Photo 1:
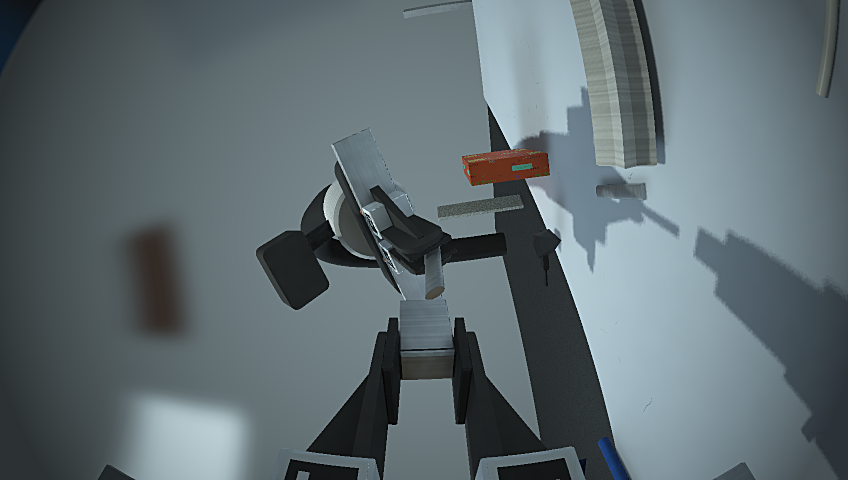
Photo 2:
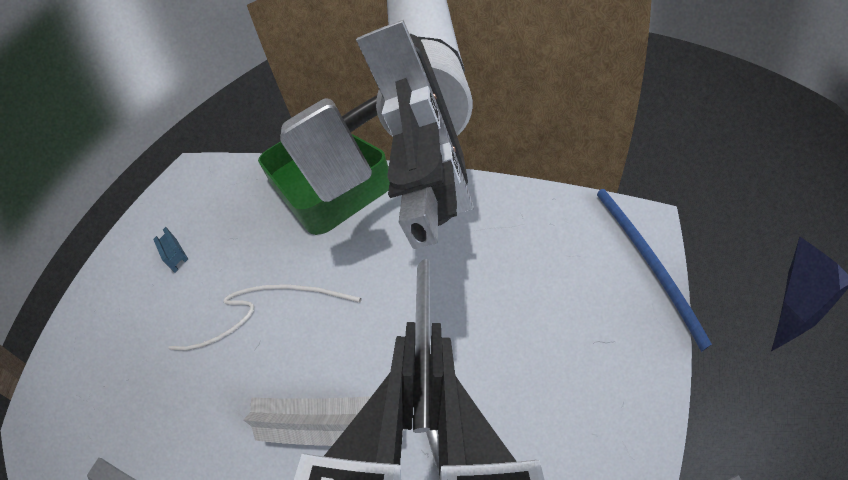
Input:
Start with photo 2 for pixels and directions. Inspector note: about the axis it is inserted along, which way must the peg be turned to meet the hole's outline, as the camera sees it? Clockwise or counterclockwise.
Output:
counterclockwise

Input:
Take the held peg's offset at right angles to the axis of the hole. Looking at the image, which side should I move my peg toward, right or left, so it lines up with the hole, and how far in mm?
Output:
Left, 2 mm

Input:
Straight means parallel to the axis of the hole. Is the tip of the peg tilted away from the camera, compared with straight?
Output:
No

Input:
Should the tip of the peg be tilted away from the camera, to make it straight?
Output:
Yes

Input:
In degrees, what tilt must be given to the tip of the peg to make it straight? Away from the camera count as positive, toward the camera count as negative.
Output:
+3°

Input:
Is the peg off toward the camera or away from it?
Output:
away

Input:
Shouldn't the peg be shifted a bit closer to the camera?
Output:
Yes

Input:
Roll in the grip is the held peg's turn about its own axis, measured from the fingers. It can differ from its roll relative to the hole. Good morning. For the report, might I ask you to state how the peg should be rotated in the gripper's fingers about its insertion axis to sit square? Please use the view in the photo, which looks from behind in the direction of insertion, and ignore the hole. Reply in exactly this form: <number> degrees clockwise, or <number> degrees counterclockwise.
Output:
16 degrees counterclockwise
